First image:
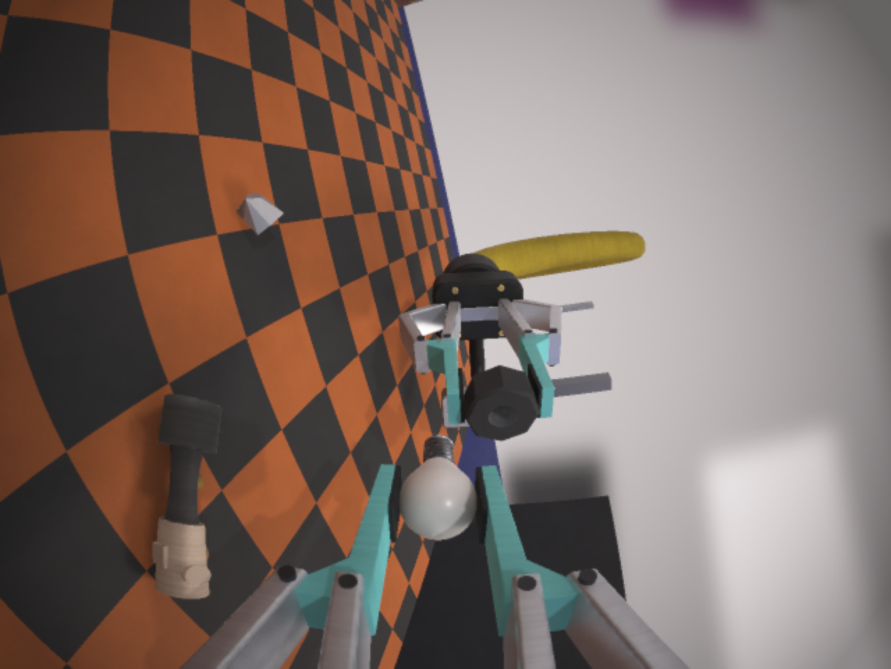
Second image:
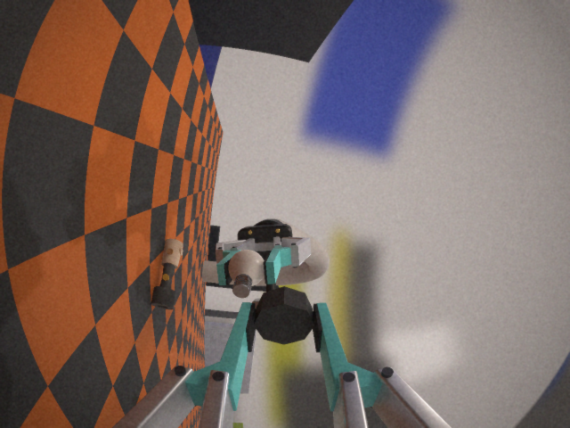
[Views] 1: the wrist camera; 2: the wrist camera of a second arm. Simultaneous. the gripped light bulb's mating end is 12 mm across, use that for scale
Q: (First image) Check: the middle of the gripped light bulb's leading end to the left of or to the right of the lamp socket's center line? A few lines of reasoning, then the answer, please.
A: Leading end at [438, 444], lamp socket at [503, 416]
Gap along the axis ≈ 13.0 mm
Pushed straight in, it lands at [438, 421]
Its miss has a component of 64.9 px to the left
Scale that way ≈ 2.35 px/mm
Offset = 64.9 / 2.35 = 27.6 mm
Answer: Left

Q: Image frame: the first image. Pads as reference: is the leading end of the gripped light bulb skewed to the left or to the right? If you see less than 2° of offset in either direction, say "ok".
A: ok
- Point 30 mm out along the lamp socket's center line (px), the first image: [512, 471]
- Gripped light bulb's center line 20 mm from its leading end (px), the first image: [438, 484]
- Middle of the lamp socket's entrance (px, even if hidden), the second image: [284, 307]
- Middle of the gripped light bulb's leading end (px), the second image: [241, 291]
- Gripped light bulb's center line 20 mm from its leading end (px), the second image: [245, 274]
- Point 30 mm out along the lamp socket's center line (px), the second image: [284, 278]
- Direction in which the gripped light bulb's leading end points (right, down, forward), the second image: [0.00, 0.35, -0.94]
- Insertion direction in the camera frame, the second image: [0.00, 0.35, -0.94]
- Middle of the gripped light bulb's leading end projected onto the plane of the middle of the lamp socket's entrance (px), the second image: [237, 305]
